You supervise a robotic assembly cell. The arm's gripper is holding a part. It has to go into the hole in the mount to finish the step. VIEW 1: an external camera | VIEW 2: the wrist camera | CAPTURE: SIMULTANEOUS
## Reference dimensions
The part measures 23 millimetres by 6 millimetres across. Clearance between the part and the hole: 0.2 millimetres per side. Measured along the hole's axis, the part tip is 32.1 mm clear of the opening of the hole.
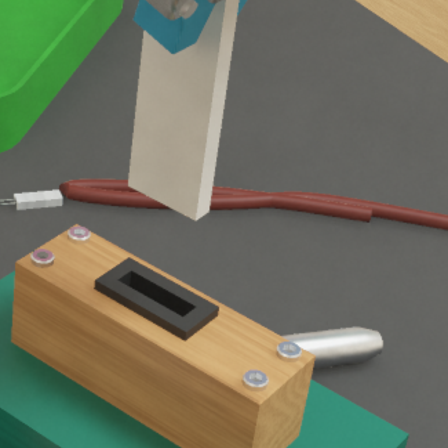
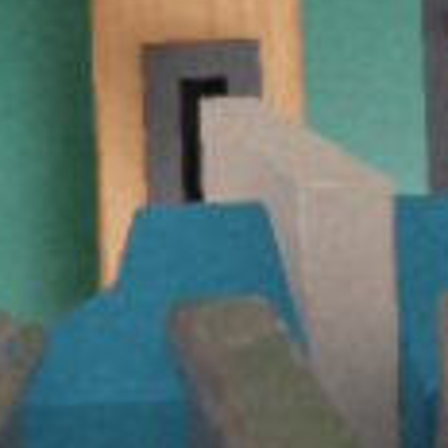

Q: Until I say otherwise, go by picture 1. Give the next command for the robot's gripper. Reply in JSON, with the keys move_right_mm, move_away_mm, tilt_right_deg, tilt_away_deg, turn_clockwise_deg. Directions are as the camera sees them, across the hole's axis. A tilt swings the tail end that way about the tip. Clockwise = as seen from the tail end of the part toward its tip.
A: {"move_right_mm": 0.2, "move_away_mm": 0.1, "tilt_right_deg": 0, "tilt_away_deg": 0, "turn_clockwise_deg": 0}
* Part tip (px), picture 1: (167, 199)
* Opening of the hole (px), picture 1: (156, 293)
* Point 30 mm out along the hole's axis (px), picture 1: (167, 205)
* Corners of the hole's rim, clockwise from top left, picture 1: (117, 280), (131, 270), (196, 306), (183, 317)
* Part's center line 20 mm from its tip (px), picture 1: (175, 135)
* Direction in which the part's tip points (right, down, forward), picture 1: [-0.09, 0.83, 0.55]
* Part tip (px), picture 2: (231, 203)
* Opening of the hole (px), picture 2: (206, 167)
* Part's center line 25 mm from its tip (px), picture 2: (260, 242)
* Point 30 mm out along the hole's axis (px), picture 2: (230, 201)
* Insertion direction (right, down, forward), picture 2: [-0.03, 0.02, 1.00]
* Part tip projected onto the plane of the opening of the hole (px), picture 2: (204, 167)
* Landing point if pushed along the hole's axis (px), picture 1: (156, 293)
